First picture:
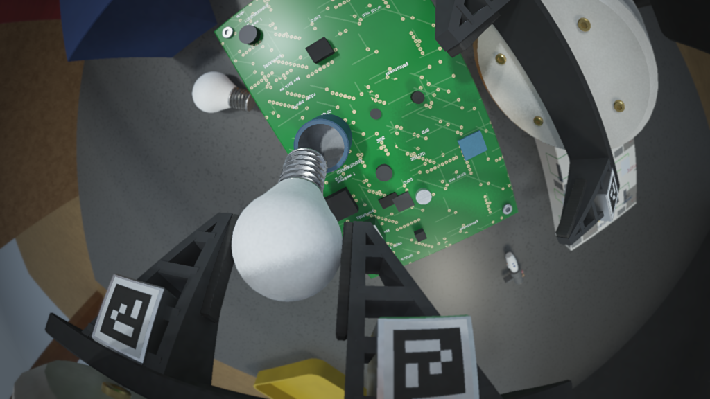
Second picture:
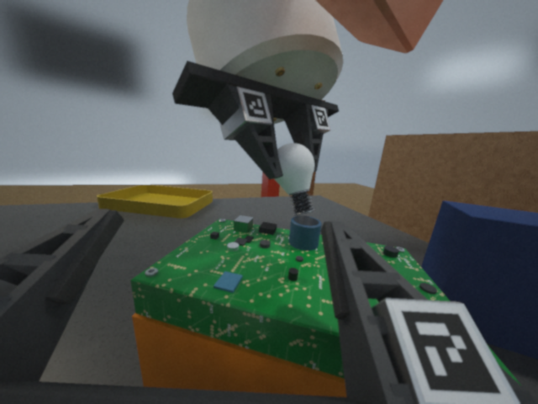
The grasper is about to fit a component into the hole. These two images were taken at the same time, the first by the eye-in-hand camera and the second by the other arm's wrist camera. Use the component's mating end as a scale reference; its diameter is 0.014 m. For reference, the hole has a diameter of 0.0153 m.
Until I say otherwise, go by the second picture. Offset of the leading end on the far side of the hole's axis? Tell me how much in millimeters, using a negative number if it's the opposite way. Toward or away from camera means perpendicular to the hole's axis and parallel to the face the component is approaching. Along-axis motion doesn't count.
6
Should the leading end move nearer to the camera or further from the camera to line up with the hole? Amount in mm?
nearer, 6 mm
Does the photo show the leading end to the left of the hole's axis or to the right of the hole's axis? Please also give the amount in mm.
left, 2 mm
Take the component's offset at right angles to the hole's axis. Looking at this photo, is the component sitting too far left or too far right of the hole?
It's sitting too far left.
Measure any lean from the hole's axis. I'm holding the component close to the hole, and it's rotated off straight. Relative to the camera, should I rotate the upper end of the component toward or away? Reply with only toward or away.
toward
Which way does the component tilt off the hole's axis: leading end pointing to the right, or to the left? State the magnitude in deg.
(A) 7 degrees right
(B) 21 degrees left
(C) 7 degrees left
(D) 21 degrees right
D
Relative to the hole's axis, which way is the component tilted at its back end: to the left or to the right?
left
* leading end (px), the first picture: [306, 163]
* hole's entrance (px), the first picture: [320, 147]
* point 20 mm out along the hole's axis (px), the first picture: [306, 164]
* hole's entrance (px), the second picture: [306, 220]
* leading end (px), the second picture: [304, 212]
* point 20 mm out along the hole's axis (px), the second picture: [310, 188]
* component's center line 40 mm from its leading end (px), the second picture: [288, 151]
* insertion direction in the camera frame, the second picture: [-0.06, 0.96, 0.28]
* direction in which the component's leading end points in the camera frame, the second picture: [0.25, 0.97, 0.00]
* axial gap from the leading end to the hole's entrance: 3 mm
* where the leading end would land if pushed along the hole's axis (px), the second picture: [303, 217]
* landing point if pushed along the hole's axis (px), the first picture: [308, 161]
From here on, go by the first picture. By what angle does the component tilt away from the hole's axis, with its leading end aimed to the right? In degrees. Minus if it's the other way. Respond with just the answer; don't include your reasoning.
-1
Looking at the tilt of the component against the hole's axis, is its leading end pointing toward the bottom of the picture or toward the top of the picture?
up
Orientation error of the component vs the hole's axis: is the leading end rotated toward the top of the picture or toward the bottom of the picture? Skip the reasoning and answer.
up
